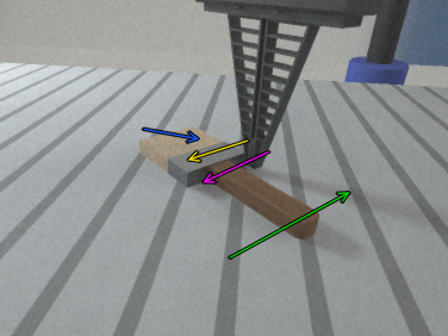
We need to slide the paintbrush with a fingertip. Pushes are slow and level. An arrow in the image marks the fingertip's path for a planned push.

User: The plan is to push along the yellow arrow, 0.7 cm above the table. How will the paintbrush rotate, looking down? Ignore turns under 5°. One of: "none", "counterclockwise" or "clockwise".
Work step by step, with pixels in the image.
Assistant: The push goes from [247, 140] to [189, 159].
In the image, it goes mostly left.
The center of mass is at [210, 165].
The push's line passes above the center of mass.
Pushing left, above the center of mass, turns it counterclockwise.
Answer: counterclockwise
